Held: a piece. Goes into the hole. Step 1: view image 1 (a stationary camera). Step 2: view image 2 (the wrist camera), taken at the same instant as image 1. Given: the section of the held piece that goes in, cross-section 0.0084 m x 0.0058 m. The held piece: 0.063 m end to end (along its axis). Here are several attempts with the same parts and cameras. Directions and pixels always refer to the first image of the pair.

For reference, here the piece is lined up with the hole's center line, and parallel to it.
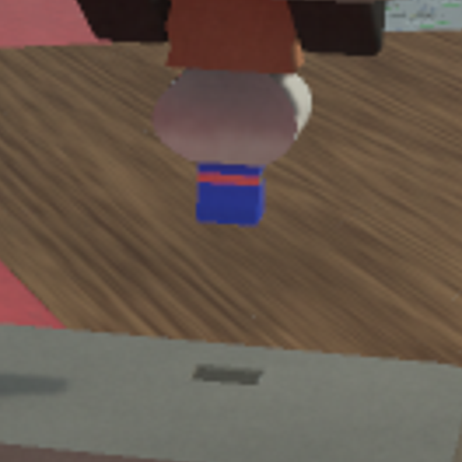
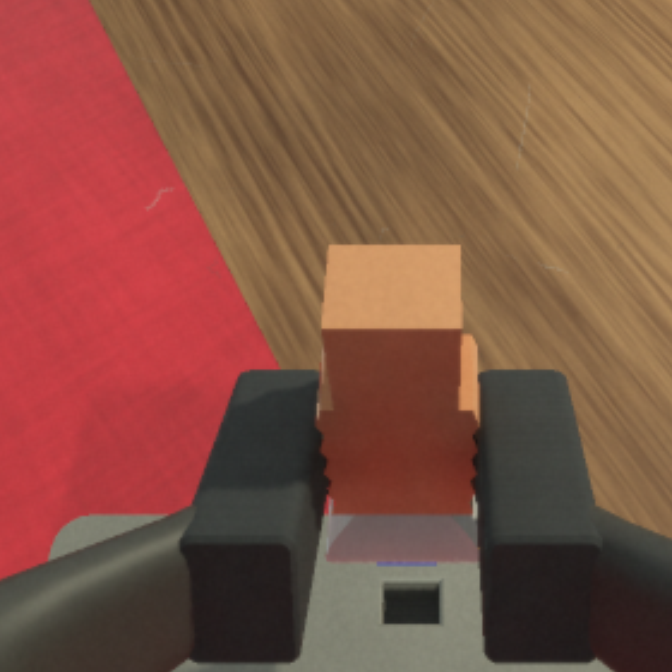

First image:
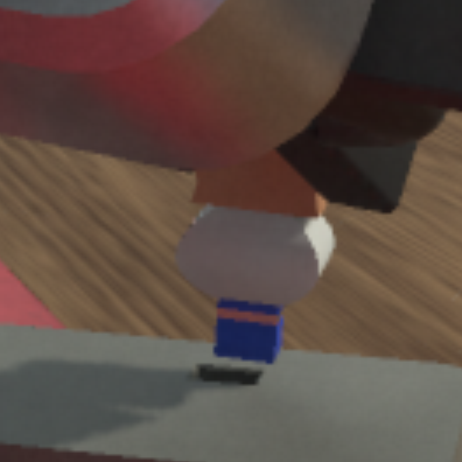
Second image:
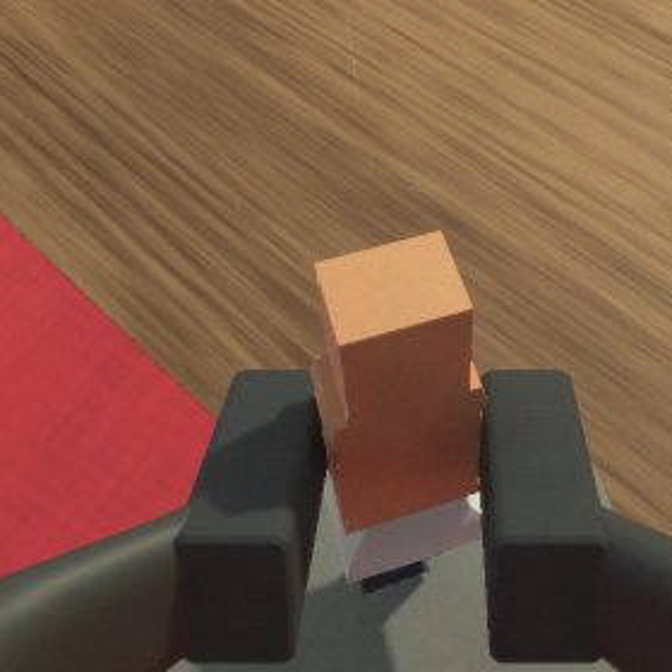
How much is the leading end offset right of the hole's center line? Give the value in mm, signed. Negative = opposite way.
2.9
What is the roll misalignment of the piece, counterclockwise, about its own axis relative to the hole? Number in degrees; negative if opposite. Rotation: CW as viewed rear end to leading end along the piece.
0
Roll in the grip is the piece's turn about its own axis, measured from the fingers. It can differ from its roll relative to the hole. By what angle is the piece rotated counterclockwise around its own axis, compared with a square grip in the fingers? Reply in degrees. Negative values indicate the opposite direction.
18
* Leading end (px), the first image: (247, 354)
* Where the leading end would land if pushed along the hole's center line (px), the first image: (246, 376)

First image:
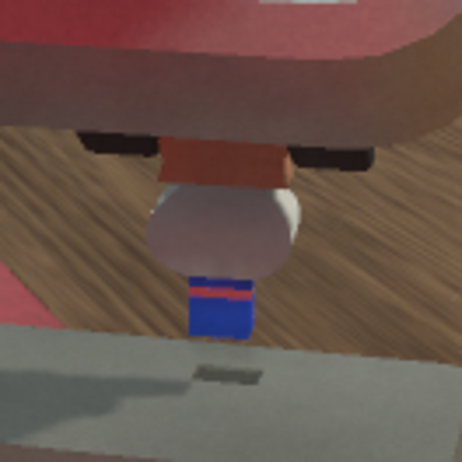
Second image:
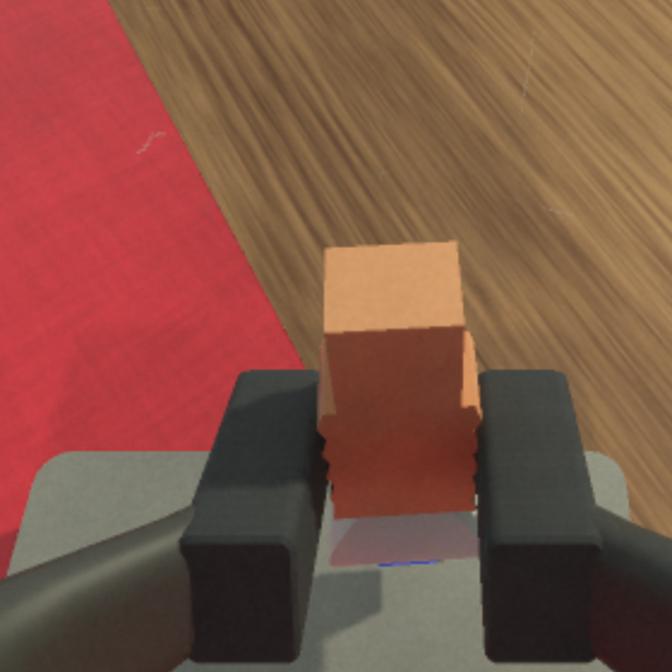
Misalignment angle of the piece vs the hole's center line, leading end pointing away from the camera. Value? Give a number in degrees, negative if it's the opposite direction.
0
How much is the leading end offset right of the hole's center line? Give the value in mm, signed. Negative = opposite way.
-0.8
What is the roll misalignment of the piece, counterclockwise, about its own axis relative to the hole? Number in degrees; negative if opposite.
4
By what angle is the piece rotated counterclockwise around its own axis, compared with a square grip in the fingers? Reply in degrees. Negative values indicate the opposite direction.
4
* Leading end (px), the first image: (220, 331)
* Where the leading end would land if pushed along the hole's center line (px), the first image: (219, 382)

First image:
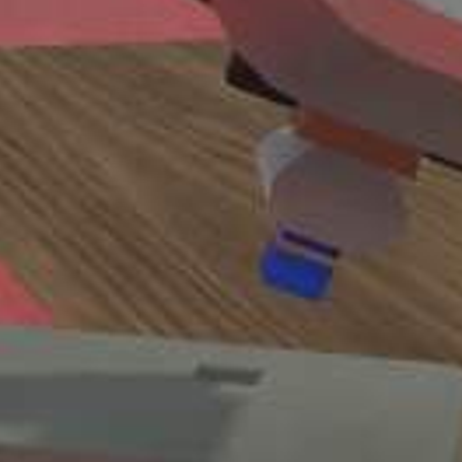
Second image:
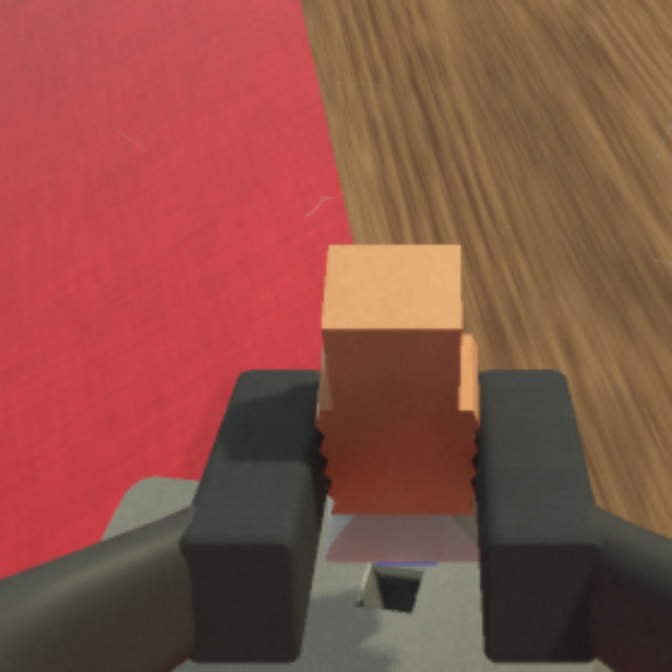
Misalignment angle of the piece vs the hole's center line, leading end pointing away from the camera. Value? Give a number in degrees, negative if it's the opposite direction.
4
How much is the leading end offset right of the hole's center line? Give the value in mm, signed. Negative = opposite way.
8.1
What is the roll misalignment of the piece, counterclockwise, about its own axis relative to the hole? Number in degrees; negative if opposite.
15
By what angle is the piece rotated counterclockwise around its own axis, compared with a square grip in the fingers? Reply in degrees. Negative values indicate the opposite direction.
0
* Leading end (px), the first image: (288, 285)
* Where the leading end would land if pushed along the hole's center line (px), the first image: (284, 377)
